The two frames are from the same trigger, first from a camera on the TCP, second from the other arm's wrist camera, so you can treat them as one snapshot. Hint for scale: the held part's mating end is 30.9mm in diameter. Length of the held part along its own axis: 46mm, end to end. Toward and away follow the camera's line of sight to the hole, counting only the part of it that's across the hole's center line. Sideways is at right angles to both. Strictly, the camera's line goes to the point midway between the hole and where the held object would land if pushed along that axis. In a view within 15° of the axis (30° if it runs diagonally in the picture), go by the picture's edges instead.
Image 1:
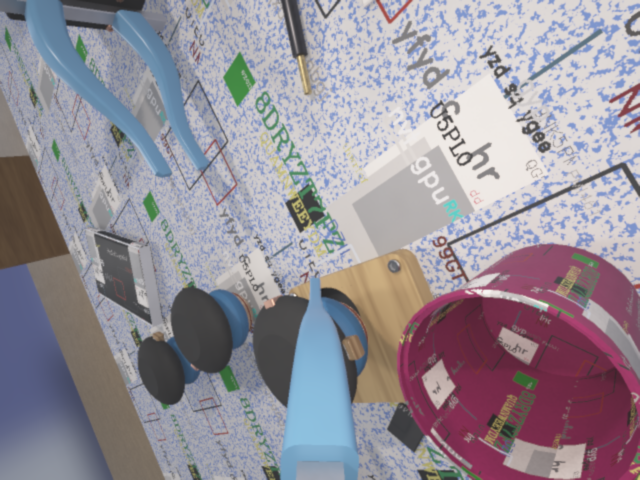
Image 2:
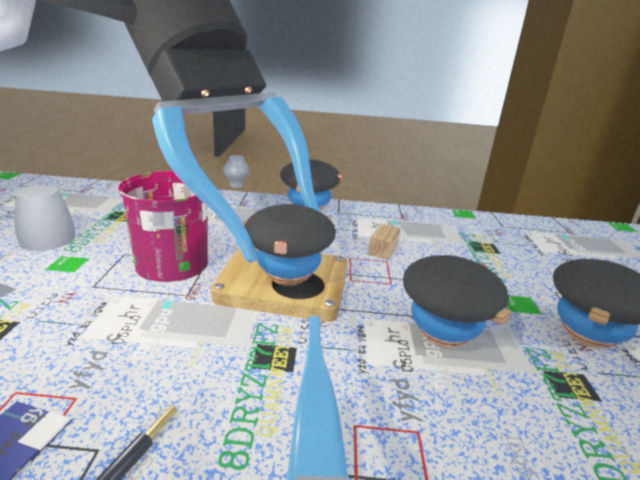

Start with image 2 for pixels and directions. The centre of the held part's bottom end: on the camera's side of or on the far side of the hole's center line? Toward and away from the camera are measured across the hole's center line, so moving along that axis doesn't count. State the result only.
Far side
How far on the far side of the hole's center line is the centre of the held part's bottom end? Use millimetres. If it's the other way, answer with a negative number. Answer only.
6.4
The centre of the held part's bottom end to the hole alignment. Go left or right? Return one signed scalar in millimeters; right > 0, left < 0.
6.9
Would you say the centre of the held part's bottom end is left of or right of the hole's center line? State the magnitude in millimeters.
Left, 6.9 mm
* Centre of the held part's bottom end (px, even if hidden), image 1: [348, 327]
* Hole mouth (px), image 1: [334, 319]
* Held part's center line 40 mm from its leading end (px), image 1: [292, 363]
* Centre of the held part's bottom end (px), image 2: [288, 277]
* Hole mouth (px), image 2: [298, 284]
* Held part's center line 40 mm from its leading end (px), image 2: [290, 222]
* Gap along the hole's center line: 1.0 mm
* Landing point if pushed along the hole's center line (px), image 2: [288, 278]
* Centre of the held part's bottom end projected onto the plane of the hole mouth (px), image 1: [349, 326]
